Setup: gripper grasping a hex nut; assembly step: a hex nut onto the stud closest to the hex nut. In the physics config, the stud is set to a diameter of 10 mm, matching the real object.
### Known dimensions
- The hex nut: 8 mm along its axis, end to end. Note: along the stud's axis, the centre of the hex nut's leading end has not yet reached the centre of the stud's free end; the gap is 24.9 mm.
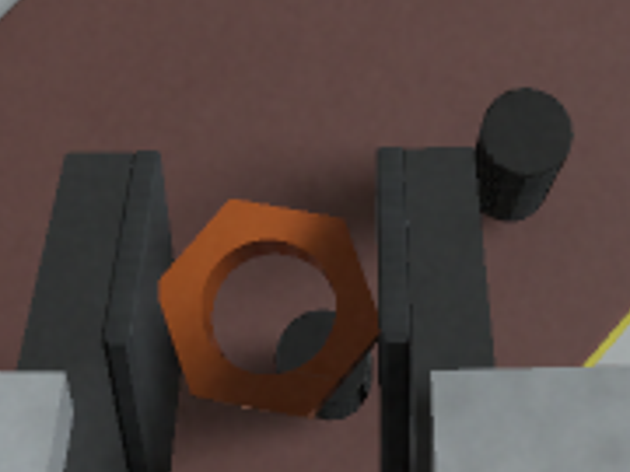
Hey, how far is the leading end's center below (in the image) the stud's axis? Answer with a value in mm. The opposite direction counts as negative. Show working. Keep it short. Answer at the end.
Leading end at (275, 316), stud at (322, 357)
Gap along the axis ≈ 24.9 mm
Pushed straight on, it lands at (291, 349)
Its miss has a component of 8.0 px up in the image
Scale that way ≈ 9.83 px/mm
Offset = 8.0 / 9.83 = 0.8 mm
Answer: -0.8

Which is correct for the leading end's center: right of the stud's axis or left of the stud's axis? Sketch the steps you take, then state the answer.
Leading end at (275, 316), stud at (322, 357)
Gap along the axis ≈ 24.9 mm
Pushed straight on, it lands at (291, 349)
Its miss has a component of 31.6 px left
Scale that way ≈ 9.93 px/mm
Offset = 31.6 / 9.93 = 3.2 mm
Answer: Left

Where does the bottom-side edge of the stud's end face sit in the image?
(322, 404)

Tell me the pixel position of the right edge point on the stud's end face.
(370, 356)

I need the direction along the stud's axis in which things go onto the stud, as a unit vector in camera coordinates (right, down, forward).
[0.03, 0.26, 0.96]

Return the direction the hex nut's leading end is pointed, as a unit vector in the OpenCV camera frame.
[0.03, 0.22, 0.97]
